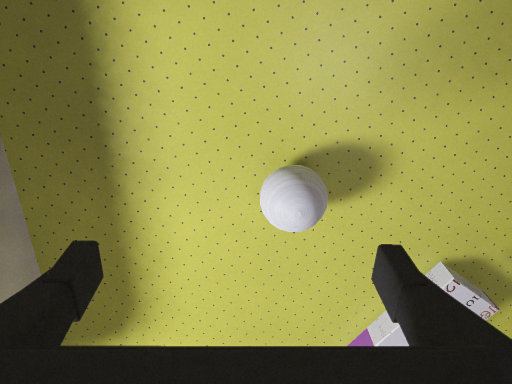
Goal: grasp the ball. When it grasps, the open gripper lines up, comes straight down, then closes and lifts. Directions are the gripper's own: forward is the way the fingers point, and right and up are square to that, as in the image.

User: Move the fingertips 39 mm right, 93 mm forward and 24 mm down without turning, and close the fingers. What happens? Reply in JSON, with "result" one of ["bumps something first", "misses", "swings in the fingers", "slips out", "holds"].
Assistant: {"result": "holds"}
